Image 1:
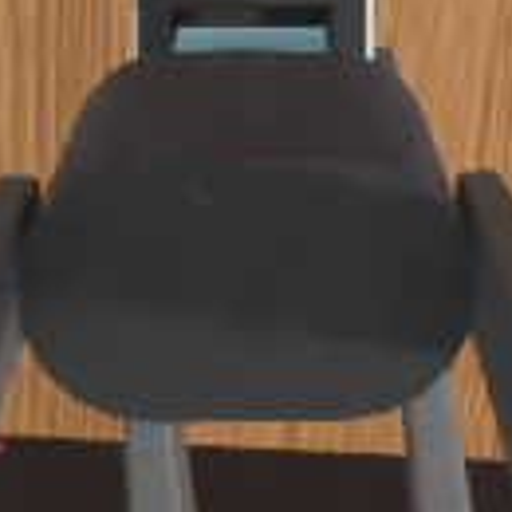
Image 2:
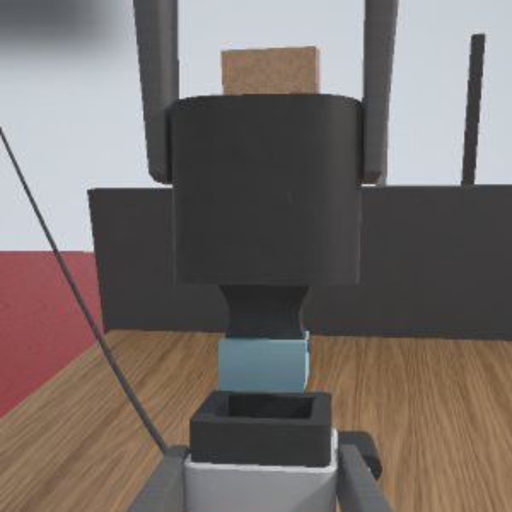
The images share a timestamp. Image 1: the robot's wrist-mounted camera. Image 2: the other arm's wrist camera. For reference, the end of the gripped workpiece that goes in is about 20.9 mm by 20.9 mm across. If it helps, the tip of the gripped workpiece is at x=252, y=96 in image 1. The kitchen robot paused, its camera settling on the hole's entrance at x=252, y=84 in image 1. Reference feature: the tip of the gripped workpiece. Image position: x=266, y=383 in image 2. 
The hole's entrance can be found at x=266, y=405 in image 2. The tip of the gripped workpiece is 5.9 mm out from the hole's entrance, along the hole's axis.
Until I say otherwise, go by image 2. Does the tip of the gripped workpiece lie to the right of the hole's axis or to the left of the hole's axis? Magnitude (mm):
0 mm
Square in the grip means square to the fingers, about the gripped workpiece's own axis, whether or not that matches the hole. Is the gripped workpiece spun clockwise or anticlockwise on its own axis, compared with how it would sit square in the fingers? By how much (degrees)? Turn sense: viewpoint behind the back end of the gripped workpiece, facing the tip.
0°
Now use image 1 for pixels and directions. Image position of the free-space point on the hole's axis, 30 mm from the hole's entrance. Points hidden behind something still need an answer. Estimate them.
x=250, y=150
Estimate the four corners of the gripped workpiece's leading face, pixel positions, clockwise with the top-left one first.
x=182, y=30, x=320, y=28, x=321, y=161, x=185, y=162
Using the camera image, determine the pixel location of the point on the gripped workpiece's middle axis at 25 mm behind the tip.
x=250, y=152
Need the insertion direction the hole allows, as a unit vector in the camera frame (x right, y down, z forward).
[-0.01, -0.18, 0.98]
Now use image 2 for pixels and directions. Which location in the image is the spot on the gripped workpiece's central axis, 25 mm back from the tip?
x=266, y=285
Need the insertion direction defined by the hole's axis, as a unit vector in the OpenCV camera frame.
[0.00, 0.99, 0.15]
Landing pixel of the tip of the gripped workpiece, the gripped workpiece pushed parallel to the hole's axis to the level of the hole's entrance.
x=266, y=405
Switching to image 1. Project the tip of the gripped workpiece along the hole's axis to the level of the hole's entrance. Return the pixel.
x=252, y=84
